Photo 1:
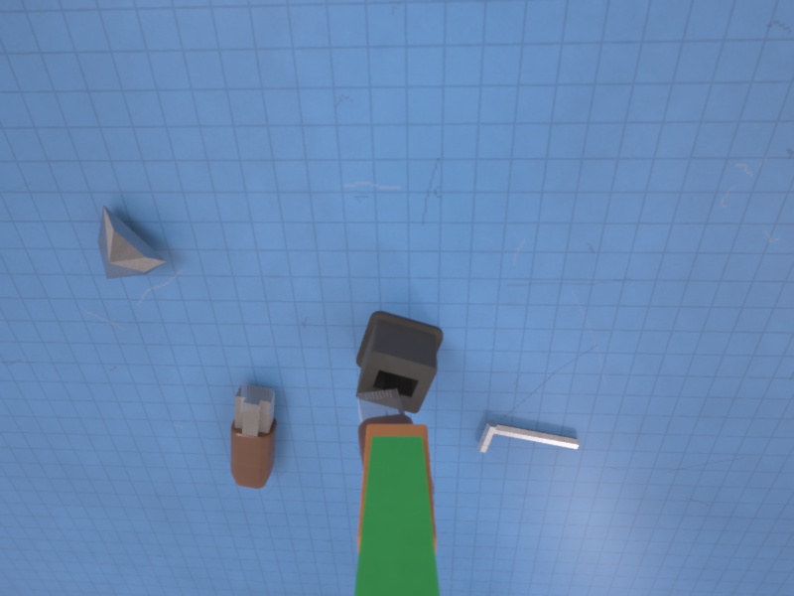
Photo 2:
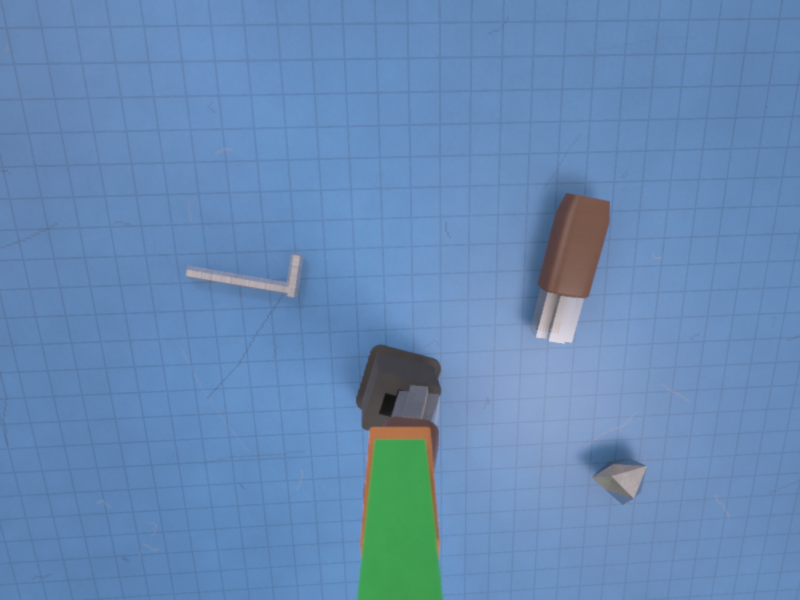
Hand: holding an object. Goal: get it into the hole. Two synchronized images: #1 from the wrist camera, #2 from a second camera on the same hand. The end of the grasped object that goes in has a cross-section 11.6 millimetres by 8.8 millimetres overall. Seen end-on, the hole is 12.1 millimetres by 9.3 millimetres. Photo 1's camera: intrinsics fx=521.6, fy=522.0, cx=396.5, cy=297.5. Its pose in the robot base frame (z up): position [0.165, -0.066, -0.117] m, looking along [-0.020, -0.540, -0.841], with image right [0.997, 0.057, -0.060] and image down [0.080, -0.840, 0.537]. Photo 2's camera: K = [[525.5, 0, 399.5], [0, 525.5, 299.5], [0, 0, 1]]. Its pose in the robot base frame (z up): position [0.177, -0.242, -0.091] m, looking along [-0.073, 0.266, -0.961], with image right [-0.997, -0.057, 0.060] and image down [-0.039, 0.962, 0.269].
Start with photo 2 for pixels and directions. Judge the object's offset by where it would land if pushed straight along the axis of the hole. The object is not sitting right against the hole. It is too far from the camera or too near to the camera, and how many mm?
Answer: Too near to the camera, by 2.8 mm.
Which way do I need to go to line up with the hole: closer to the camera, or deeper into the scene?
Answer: Deeper into the scene.
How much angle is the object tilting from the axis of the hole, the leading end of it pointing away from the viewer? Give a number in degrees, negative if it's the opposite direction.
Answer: -7
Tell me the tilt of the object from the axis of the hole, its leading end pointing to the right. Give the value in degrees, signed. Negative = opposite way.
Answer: +15
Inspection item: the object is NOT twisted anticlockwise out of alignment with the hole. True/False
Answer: False
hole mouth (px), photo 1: (395, 383)
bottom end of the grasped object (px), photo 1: (377, 400)
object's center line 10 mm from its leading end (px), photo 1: (382, 420)
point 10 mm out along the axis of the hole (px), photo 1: (393, 408)
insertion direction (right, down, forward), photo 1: [0.06, -0.54, 0.84]
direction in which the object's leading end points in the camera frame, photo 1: [-0.17, -0.40, 0.90]
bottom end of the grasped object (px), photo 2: (419, 401)
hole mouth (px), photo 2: (401, 408)
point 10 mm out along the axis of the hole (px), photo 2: (403, 425)
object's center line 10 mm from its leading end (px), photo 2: (414, 422)
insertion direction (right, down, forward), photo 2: [-0.06, -0.27, 0.96]
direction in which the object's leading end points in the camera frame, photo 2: [0.17, -0.41, 0.90]
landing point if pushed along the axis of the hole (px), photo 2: (418, 396)
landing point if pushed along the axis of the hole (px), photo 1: (378, 392)
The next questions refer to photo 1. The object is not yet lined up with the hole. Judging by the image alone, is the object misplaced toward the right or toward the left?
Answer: Toward the left
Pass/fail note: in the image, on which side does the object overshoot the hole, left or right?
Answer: Left
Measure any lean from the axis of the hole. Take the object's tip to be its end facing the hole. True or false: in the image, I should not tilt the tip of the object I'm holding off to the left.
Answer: True
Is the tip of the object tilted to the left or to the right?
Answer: The tip is tilted to the left.
